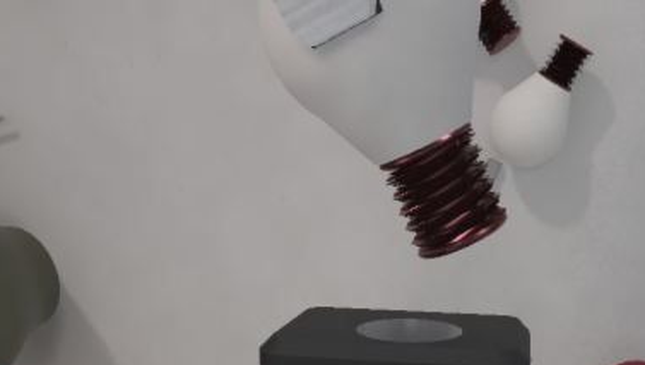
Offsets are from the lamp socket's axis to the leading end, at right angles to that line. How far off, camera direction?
9.4 mm too far from the camera.
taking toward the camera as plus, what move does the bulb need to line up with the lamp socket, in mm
+9.4 mm
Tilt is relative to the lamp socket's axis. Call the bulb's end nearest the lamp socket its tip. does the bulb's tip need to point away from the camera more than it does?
no
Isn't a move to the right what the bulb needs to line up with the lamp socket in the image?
No
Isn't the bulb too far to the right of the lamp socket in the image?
Yes
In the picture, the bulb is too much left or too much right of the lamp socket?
Too much right
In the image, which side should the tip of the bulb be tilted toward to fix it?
Left
